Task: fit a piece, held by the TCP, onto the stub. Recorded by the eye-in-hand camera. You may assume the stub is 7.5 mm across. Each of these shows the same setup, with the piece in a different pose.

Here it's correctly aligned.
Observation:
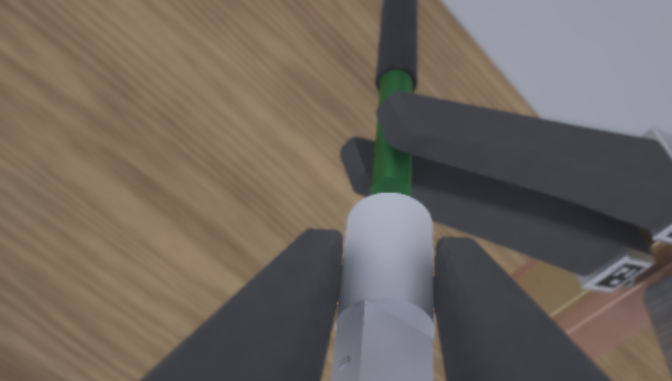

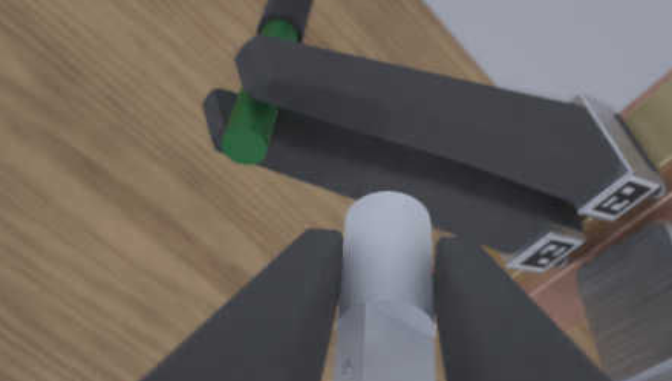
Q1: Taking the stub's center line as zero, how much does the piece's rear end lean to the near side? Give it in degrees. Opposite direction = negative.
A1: -2
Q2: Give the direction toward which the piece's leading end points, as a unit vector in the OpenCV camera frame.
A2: [0.03, -0.67, 0.74]

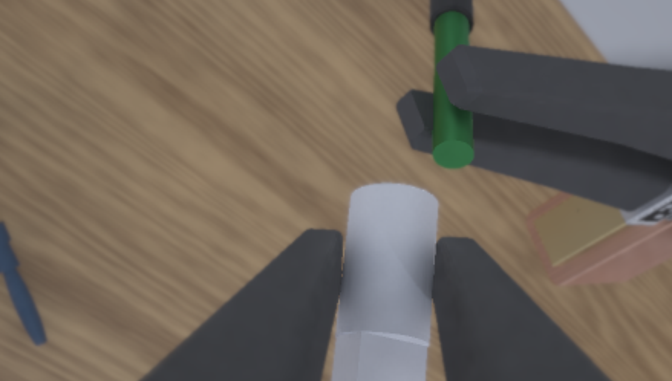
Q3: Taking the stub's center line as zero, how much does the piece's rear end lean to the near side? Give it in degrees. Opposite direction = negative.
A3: -20
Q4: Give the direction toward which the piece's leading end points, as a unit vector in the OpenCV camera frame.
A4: [0.09, -0.93, 0.35]

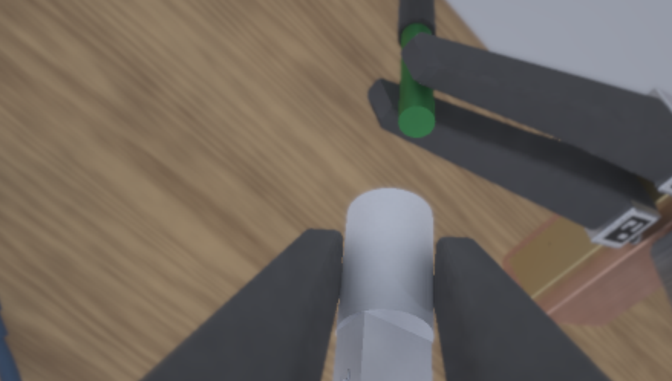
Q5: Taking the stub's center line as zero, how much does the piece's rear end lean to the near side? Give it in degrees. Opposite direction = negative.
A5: -10
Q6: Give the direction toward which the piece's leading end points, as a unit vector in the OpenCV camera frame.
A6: [0.05, -0.75, 0.66]

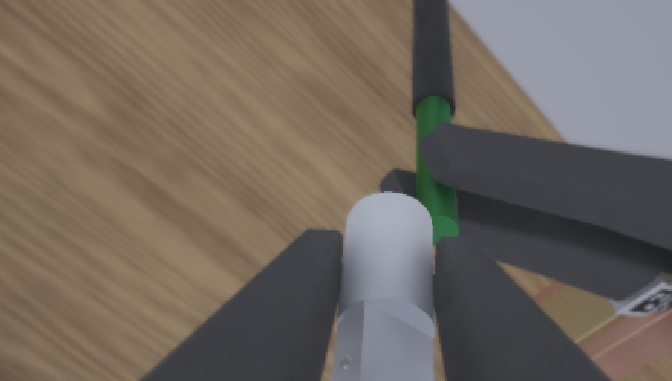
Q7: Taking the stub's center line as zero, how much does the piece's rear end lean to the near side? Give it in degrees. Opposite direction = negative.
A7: 0
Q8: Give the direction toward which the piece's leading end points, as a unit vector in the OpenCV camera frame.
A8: [0.05, -0.65, 0.75]

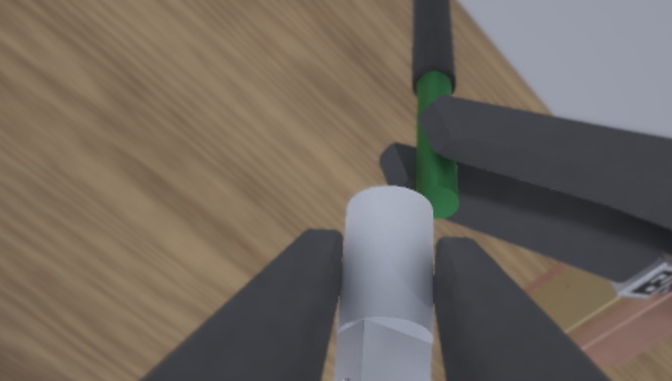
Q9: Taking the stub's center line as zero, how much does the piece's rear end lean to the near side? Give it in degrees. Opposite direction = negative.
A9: -14
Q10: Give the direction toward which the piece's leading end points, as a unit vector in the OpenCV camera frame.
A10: [0.05, -0.82, 0.58]

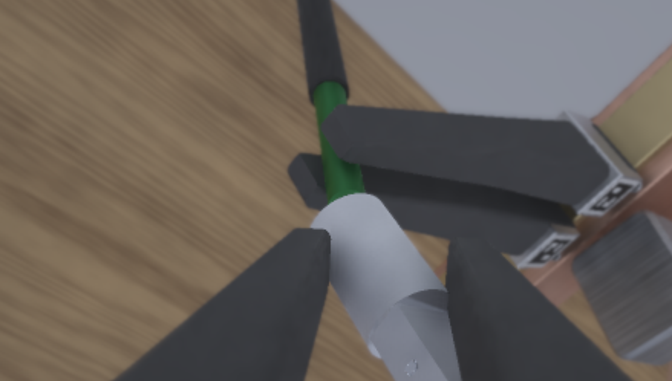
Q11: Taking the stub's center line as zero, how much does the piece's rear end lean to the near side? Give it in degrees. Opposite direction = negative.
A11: -3
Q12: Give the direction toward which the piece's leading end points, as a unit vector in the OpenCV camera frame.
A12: [-0.43, -0.60, 0.67]

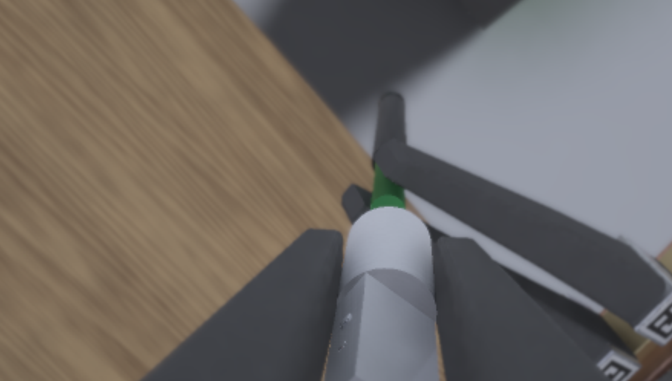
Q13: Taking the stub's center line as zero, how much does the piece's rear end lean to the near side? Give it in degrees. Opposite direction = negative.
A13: -3
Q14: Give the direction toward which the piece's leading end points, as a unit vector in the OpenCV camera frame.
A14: [0.05, -0.37, 0.93]
